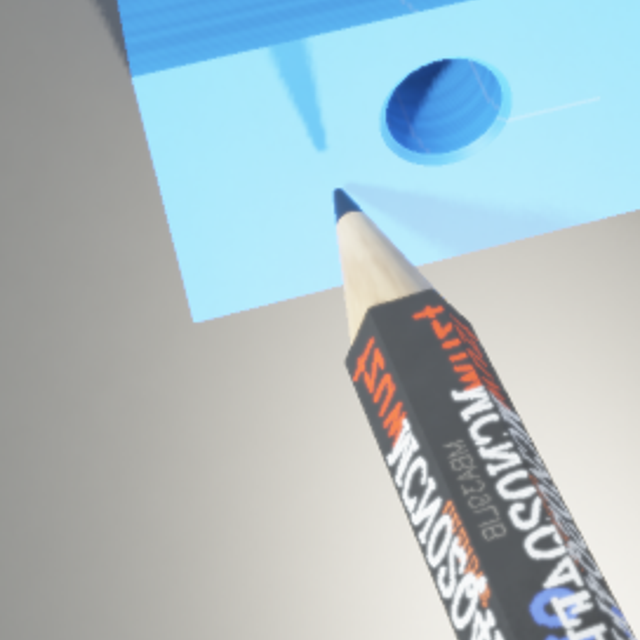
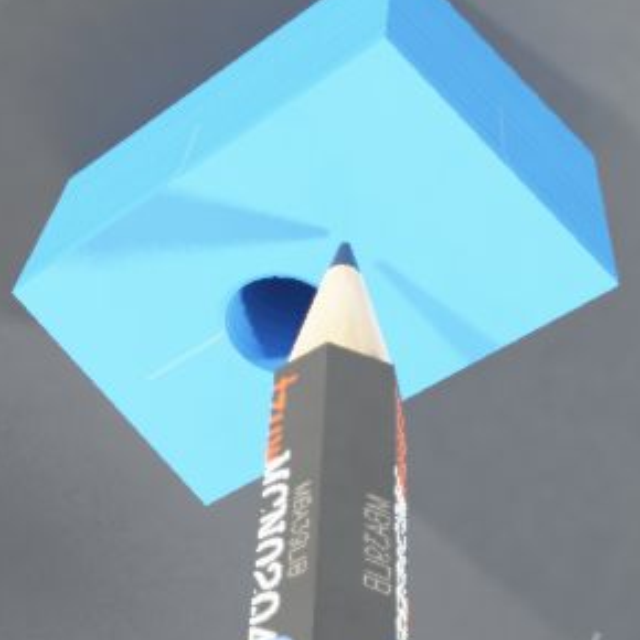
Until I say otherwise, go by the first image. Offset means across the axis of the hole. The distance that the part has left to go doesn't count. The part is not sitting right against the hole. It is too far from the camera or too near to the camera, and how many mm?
Too far from the camera, by 3 mm.
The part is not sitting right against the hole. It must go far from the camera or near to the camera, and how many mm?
Near to the camera, by 3 mm.
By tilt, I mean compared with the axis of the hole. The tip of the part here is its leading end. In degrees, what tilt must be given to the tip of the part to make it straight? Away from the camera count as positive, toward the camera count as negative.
-6°
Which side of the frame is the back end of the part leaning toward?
Right
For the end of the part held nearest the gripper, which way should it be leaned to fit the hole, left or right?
left
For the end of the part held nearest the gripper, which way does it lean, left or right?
right
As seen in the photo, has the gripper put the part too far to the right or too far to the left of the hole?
It has put it too far to the left.
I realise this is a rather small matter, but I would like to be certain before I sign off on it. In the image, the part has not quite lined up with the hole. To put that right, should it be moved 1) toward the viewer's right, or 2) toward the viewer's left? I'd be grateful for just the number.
1
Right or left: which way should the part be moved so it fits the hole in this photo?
right
